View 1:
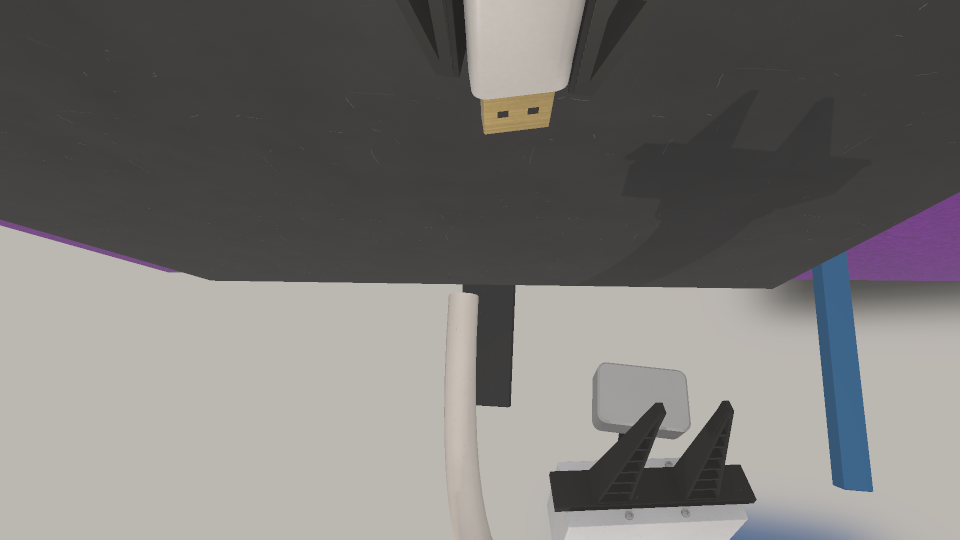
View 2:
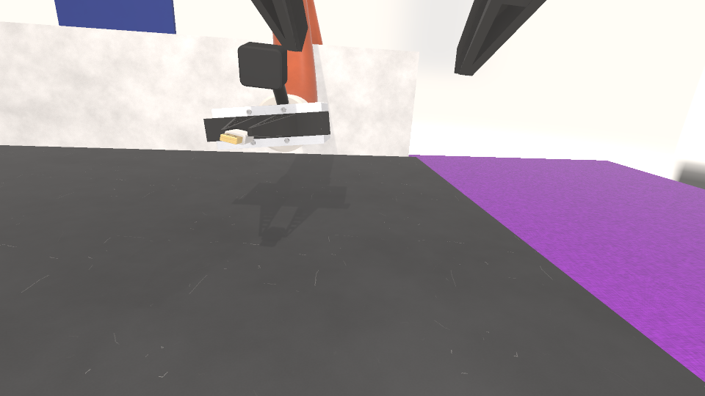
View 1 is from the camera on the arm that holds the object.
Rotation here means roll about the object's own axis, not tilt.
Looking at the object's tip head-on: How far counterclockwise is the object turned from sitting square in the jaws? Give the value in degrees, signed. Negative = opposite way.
-17
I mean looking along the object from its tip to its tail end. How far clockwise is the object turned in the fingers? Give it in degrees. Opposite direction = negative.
17
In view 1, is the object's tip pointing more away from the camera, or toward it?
away
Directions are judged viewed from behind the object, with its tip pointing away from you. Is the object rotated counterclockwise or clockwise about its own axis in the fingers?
counterclockwise
